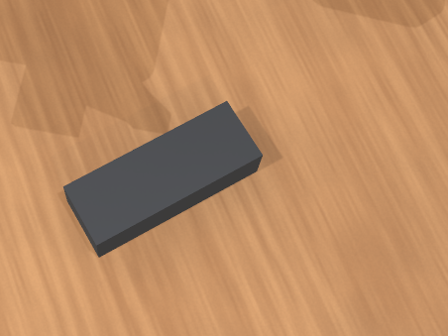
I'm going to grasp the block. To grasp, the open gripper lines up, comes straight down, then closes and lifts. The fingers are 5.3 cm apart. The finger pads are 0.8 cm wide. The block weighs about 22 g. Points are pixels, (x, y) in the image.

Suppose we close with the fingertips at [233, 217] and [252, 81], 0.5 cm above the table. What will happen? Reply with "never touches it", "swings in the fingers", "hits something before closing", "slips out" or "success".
slips out
